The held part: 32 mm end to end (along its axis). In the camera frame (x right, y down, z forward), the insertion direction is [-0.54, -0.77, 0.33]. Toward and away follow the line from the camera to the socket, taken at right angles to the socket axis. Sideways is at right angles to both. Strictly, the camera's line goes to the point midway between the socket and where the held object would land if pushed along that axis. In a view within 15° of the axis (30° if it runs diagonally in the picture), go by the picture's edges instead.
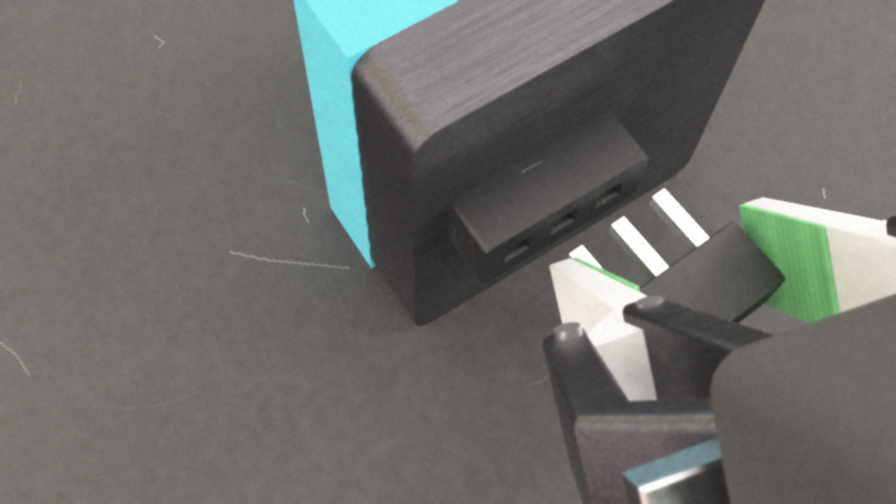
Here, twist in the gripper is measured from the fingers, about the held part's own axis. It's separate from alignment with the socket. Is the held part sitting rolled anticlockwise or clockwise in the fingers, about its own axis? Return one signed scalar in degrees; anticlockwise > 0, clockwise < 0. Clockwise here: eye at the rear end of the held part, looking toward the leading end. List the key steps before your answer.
Across its leading end, its midline runs from (568, 257) to (662, 192)
Square in the fingers, that would run from (568, 256) to (662, 192)
So it's rolled about 1° anticlockwise
Final answer: 1
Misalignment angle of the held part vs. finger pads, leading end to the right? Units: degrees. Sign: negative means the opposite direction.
-17
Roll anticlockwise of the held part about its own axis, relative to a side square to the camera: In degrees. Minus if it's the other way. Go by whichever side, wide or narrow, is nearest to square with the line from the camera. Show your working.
Across its leading end, its midline runs from (568, 257) to (662, 192)
Square to the camera, that would run from (568, 265) to (664, 182)
So it's rolled about 26° clockwise
Final answer: -26
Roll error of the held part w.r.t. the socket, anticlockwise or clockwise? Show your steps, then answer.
Across its leading end, its midline runs from (568, 257) to (662, 192)
Matched to the socket, that would run from (567, 258) to (663, 191)
So it's rolled about 2° clockwise
Final answer: clockwise
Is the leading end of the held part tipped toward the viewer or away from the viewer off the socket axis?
toward
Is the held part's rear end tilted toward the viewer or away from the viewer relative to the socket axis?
away
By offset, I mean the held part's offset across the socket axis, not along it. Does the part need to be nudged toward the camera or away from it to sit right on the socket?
Toward it
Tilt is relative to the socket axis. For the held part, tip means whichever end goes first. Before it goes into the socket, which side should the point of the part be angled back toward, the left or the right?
It should be angled back toward the right.
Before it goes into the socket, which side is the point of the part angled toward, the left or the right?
It's angled toward the left.
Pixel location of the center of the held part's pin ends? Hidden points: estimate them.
(616, 224)
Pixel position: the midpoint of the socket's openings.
(564, 221)
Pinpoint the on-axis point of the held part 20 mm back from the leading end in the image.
(676, 292)
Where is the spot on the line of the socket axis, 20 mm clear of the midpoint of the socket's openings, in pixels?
(620, 294)
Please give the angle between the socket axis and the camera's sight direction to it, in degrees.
73°
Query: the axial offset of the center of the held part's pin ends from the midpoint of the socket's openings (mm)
4.8 mm
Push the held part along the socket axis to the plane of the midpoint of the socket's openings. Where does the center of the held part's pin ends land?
(603, 207)
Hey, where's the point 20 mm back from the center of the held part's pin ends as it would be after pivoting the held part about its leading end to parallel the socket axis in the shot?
(671, 295)
